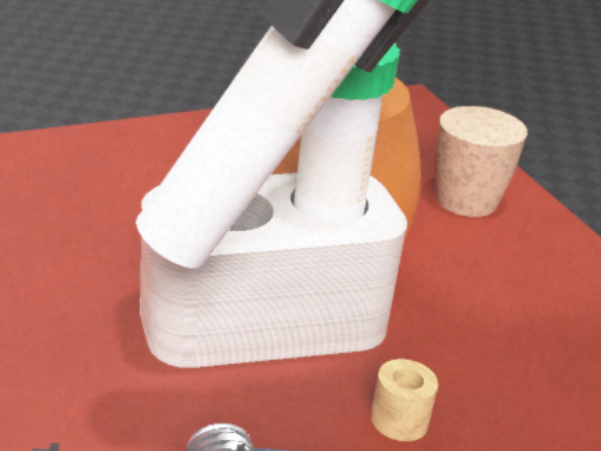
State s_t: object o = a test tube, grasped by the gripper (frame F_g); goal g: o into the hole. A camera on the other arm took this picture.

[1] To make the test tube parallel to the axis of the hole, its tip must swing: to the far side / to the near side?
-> Far side

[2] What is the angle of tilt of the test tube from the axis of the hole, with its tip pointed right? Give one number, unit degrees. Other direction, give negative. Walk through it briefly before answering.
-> Tip at [168, 242]
50 mm back along its center line: [281, 88]
If it were straight, that would be at [175, 66]
The difference has a component of 107.9 px right
At about 4.3 px/mm, that's 107.9 / 4.3 = 25.1 mm
Its top leans asin(25.1 / 50) = 30° that way, so its tip points left
Answer: -30

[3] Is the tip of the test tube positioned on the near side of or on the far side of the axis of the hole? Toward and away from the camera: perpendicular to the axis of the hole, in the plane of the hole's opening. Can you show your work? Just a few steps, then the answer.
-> Tip at [168, 242], hole at [234, 208]
Gap along the axis ≈ 12.9 mm
Pushed straight in, it lands at [167, 282]
Its miss has a component of 78.0 px to the near side
Scale that way ≈ 2.07 px/mm
Offset = 78.0 / 2.07 = 37.7 mm
Answer: Near side
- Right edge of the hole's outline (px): [273, 211]
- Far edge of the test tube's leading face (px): [168, 225]
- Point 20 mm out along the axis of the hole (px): [238, 150]
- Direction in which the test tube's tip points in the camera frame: [-0.51, 0.76, 0.39]
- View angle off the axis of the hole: 57°
